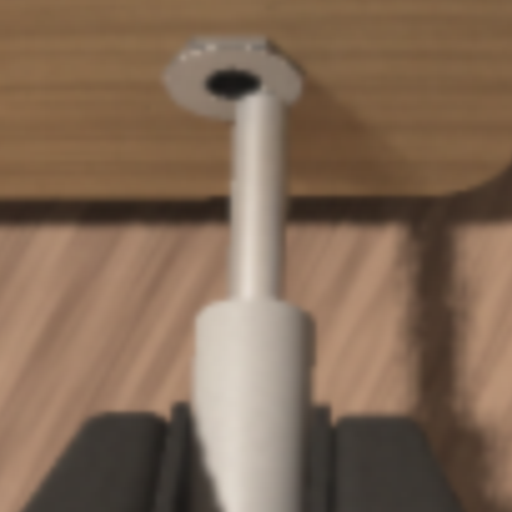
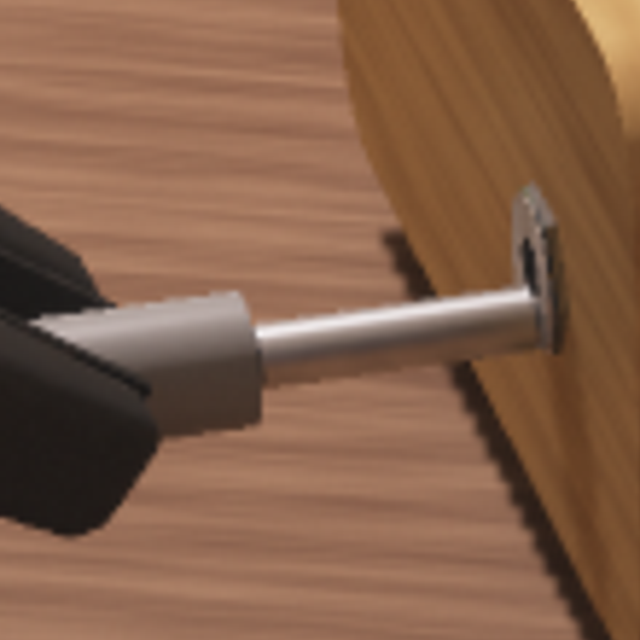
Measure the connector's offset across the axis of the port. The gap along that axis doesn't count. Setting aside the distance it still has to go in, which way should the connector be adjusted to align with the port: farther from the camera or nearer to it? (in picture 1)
Nearer
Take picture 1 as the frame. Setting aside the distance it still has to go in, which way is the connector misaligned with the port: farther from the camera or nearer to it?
Farther
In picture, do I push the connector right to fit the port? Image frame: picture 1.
No
